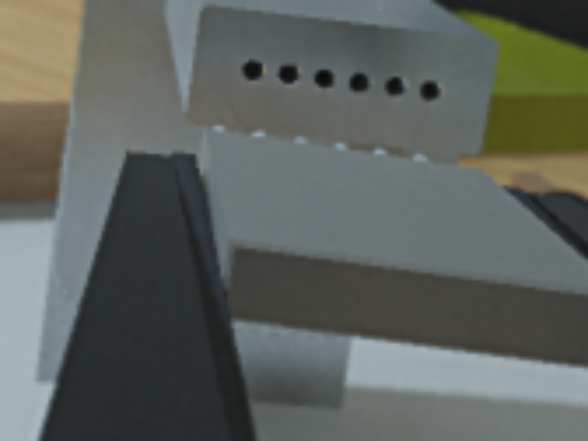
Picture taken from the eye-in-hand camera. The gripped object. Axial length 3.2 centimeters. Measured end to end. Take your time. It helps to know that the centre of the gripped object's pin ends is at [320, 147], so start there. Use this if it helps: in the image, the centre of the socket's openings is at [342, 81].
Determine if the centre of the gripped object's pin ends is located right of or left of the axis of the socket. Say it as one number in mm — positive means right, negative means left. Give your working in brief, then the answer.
Tip at [320, 147], socket at [342, 81]
Gap along the axis ≈ 10.2 mm
Pushed straight in, it lands at [299, 112]
Its miss has a component of 42.6 px left
Scale that way ≈ 10.3 px/mm
Offset = 42.6 / 10.3 = 4.1 mm
=> -4.1

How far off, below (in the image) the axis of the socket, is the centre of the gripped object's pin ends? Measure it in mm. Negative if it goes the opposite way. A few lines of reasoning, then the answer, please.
Tip at [320, 147], socket at [342, 81]
Gap along the axis ≈ 10.2 mm
Pushed straight in, it lands at [299, 112]
Its miss has a component of 30.1 px down in the image
Scale that way ≈ 10.15 px/mm
Offset = 30.1 / 10.15 = 3.0 mm
=> 3.0

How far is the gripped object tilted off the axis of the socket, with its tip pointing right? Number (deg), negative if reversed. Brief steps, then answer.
Tip at [320, 147]
30 mm back along its center line: [413, 293]
If it were straight, that would be at [423, 325]
The difference has a component of 9.8 px left
At about 17.48 px/mm, that's 9.8 / 17.48 = 0.6 mm
Its back end leans asin(0.6 / 30) = 1° that way, so its tip points right
=> 1

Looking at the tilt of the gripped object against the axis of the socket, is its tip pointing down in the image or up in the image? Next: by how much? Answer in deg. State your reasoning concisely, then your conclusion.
Tip at [320, 147]
30 mm back along its center line: [413, 293]
If it were straight, that would be at [423, 325]
The difference has a component of 32.2 px up in the image
At about 16.94 px/mm, that's 32.2 / 16.94 = 1.9 mm
Its back end leans asin(1.9 / 30) = 4° that way, so its tip points down in the image
=> down, 4 degrees

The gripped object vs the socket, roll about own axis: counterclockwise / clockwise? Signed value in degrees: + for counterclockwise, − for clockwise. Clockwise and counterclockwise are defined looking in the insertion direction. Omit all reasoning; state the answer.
-1

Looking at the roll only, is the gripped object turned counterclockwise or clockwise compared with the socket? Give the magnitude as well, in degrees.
clockwise, 1 degree

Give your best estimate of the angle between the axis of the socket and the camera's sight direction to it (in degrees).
20 degrees

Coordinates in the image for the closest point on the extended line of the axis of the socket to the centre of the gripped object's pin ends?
[368, 113]

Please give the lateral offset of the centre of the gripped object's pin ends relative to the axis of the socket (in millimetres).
5.1 mm

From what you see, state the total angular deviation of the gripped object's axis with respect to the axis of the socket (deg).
4 degrees
